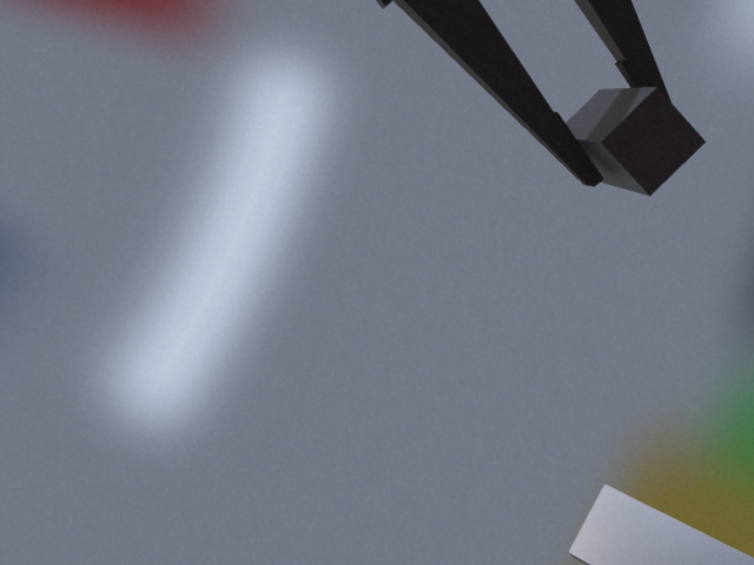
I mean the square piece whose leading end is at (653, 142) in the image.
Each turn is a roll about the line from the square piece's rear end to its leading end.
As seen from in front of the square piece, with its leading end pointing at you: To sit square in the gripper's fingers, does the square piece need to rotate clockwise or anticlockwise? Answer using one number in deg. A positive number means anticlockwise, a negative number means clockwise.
-8
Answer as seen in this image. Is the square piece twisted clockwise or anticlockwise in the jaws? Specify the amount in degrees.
anticlockwise, 8 degrees
